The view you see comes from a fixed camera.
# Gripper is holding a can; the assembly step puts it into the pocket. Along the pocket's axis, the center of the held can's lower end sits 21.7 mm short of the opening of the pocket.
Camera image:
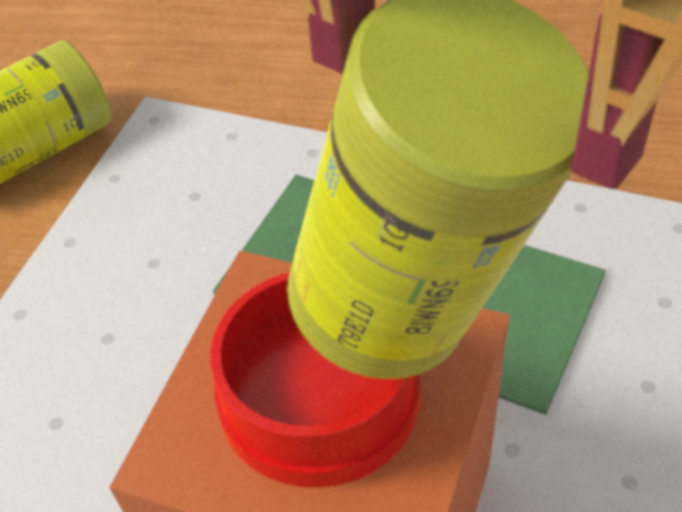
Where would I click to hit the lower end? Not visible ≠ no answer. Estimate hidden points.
(378, 297)

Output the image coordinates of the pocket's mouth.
(311, 346)

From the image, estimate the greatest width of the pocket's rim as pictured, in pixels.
183 px

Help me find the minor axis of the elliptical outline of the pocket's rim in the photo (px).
149 px

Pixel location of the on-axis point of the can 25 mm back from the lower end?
(396, 256)

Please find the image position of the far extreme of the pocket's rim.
(306, 276)

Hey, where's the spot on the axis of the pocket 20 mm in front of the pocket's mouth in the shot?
(306, 309)

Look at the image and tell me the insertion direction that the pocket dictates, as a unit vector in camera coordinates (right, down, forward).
[0.06, 0.61, 0.79]

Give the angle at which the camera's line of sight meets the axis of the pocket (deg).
36°

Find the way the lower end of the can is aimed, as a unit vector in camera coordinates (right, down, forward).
[-0.18, 0.46, 0.87]

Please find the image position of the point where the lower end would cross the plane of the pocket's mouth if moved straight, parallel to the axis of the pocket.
(380, 337)

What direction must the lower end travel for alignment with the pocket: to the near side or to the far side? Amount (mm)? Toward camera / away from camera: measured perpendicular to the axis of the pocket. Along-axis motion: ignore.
Near side, 1 mm

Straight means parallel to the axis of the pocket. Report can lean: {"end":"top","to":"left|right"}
{"end":"top","to":"right"}

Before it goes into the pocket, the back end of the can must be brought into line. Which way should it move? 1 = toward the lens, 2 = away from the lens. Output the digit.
2

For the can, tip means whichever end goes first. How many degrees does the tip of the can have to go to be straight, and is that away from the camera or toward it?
11°, toward the camera
